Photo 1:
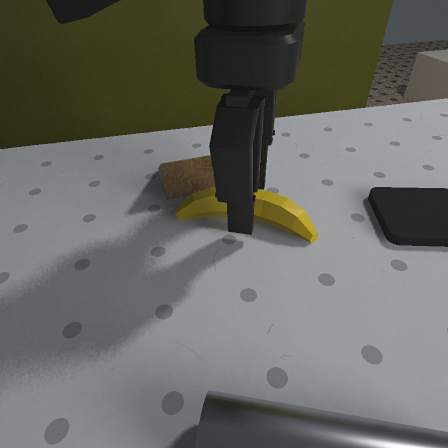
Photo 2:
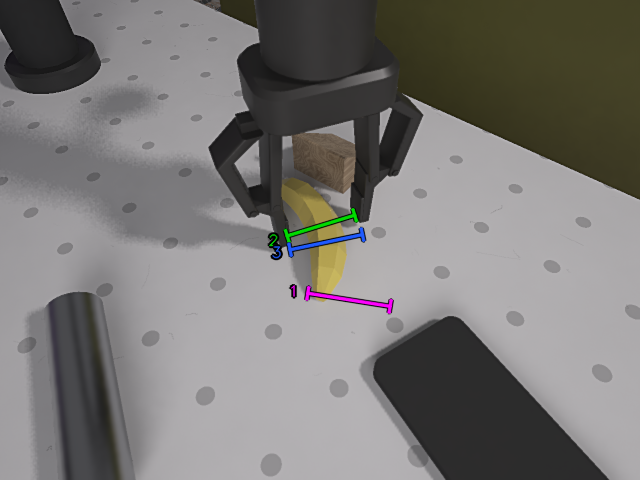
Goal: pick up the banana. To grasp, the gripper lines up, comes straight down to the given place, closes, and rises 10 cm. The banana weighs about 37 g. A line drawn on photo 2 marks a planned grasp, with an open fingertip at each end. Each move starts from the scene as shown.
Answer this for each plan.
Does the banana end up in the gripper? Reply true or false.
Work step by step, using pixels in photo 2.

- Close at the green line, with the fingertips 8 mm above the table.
Open fingertips: (287, 235) and (354, 215)
Way in: clear.
The fingers overlap it by 15 mm from their tips.
Width at the pads: 26 mm
Once gripped, the pads press on it head-on.
Weight: about 37 g
Center of mass: (315, 224), 5 mm horizontally from the middle of where it's gripped
The pads can hold that.
Answer: true

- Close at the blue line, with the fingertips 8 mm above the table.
Open fingertips: (290, 249) and (362, 234)
Way in: clear.
The fingers overlap it by 15 mm from their tips.
Width at the pads: 26 mm
Once gripped, the pads press on it head-on.
Weight: about 37 g
Center of mass: (315, 224), 16 mm horizontally from the middle of where it's gripped
The pads can hold that.
Answer: true
